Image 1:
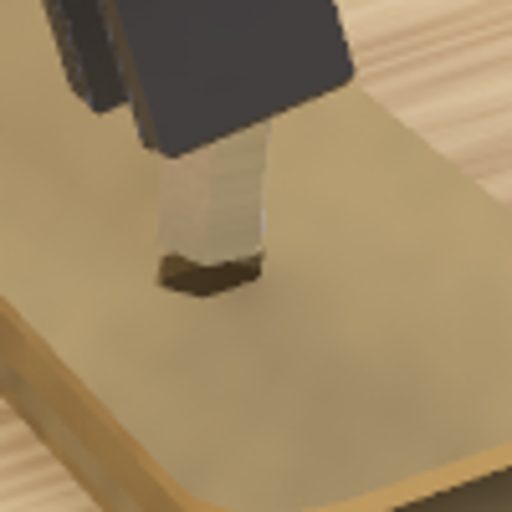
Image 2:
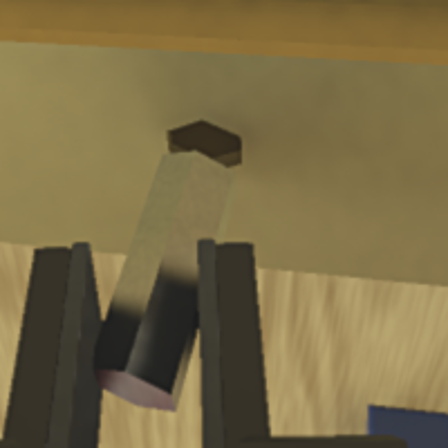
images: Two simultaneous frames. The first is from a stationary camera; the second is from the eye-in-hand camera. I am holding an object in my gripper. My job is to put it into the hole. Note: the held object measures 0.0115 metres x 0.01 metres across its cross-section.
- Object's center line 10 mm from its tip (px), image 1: [216, 147]
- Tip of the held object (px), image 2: [199, 173]
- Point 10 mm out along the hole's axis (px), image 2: [196, 211]
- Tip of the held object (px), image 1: [211, 232]
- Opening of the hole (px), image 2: [204, 147]
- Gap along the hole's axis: 3.9 mm
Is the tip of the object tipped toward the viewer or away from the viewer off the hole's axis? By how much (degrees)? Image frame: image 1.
Away, 7°
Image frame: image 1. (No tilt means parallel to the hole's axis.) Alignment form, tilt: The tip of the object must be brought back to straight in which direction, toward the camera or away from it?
The tip must be brought back 7° toward the camera.
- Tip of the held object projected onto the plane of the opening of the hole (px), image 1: [216, 267]
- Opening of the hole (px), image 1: [209, 268]
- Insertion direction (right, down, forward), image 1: [0.12, 0.88, 0.45]
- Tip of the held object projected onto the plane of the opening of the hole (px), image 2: [202, 150]
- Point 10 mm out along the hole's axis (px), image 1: [196, 178]
